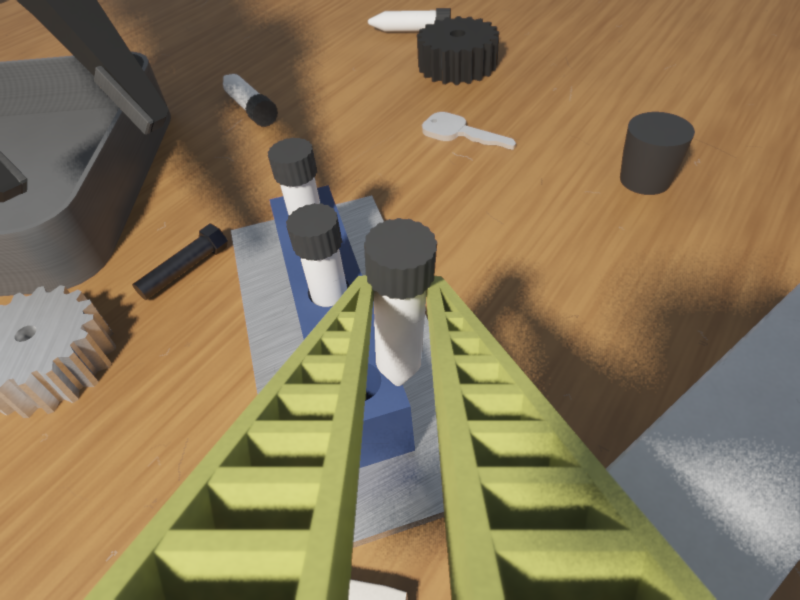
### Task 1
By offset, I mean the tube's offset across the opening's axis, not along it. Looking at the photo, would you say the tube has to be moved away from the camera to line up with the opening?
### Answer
Yes
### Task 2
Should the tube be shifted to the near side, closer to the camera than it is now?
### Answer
No
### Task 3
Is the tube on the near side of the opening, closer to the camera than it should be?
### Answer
Yes
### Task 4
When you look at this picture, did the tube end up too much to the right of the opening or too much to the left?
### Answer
right
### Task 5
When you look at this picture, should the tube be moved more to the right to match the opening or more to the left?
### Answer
left
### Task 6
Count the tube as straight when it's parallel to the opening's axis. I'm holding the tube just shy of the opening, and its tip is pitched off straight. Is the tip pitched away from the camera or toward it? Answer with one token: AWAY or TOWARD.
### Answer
AWAY
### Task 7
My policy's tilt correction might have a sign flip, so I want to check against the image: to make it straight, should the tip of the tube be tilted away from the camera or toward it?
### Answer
The tip should be tilted toward the camera.
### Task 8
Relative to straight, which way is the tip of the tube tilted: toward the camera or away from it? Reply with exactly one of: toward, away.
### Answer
away
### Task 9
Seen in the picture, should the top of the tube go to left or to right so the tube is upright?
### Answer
left
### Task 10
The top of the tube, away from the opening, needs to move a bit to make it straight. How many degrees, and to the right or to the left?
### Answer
4° to the left
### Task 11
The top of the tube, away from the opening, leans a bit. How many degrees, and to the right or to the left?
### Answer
4° to the right
